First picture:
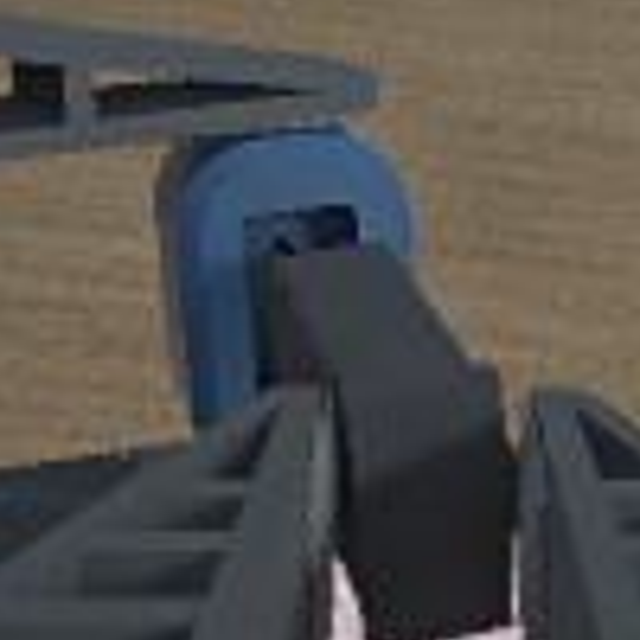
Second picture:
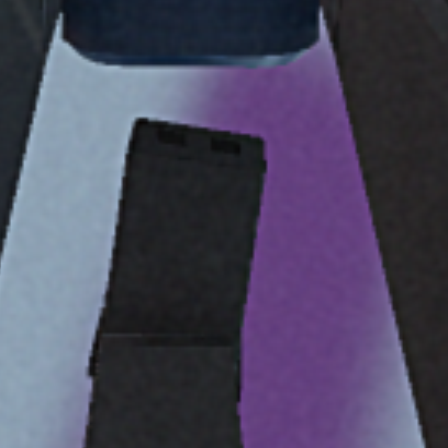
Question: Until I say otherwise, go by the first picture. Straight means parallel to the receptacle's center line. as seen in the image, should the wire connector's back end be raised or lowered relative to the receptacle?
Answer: it should be raised.
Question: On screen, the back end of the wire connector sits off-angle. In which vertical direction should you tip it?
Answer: Up
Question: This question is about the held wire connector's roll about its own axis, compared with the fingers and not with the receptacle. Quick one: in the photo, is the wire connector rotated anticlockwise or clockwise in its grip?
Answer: It's rotated anticlockwise in its grip.
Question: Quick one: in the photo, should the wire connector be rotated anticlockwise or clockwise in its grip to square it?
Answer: It should be rotated clockwise in its grip.
